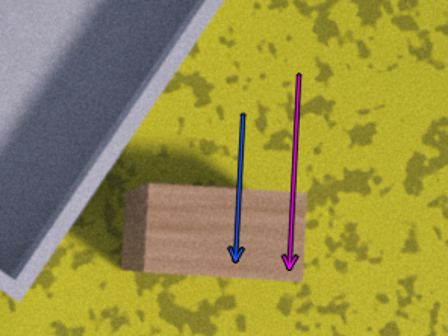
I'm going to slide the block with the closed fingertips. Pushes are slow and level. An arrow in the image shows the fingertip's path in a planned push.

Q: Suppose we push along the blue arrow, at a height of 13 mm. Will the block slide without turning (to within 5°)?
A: No
